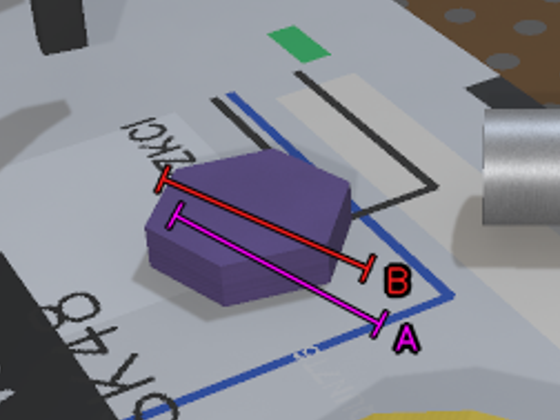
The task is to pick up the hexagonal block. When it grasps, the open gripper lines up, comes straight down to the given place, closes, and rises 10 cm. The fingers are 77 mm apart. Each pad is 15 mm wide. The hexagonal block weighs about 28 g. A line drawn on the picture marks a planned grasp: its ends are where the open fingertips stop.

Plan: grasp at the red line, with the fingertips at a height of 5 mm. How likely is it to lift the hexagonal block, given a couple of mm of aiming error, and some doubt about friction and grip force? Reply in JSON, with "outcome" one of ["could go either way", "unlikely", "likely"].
{"outcome": "likely"}
